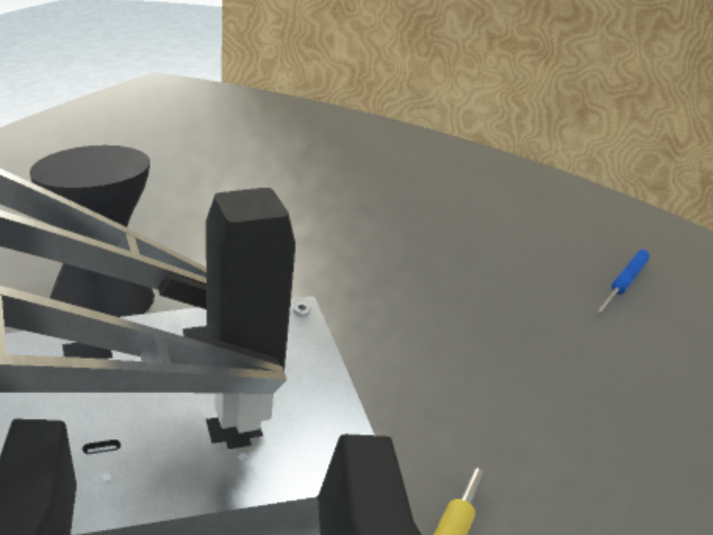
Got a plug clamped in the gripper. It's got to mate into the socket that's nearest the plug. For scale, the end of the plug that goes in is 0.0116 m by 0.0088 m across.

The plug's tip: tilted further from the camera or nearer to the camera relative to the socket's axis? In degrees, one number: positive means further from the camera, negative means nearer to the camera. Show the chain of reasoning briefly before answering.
If it were straight, the plug would be seen about 39° from end-on
It's seen about 43° from end-on
Its tail end leans 43 - 39 = 4° further from the camera, so its tip points nearer to the camera
So: -4

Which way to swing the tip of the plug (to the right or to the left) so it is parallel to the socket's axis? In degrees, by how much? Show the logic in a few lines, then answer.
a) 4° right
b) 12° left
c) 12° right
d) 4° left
Tip at (243, 414)
50 mm back along its center line: (250, 227)
If it were straight, that would be at (266, 241)
The difference has a component of 18.2 px to the left
At about 5.57 px/mm, that's 18.2 / 5.57 = 3.3 mm
Its tail end leans asin(3.3 / 50) = 4° that way, so its tip points to the right
So: d

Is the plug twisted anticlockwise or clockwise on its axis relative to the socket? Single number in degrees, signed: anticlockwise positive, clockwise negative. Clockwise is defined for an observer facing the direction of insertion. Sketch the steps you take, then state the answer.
Across its tip, its midline runs from (218, 419) to (267, 410)
Matched to the socket, that would run from (218, 418) to (267, 410)
So it's rolled about 2° anticlockwise
So: 2
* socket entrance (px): (234, 427)
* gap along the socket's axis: 4.5 mm
